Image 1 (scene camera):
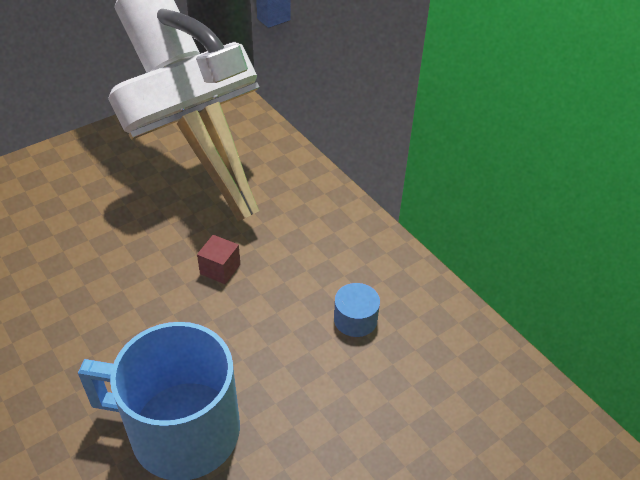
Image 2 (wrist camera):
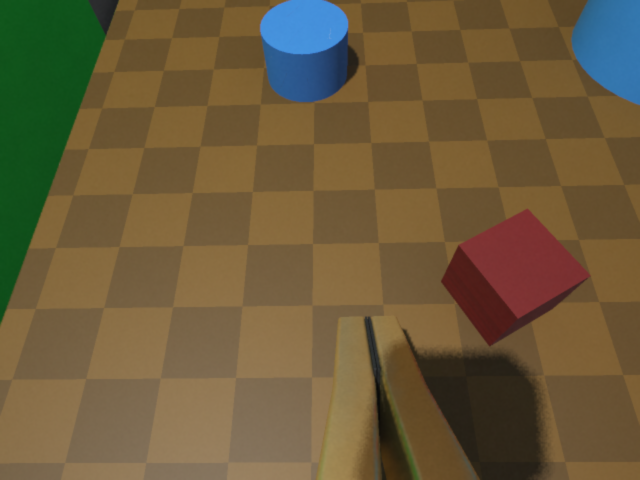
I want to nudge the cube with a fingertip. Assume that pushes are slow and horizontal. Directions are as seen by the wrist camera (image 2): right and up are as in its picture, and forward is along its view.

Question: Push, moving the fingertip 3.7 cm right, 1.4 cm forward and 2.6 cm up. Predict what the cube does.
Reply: It slides, and turns clockwise by about 25° (seen from above).

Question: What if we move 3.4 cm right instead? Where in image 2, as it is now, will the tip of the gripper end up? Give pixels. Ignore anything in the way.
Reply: [486, 351]
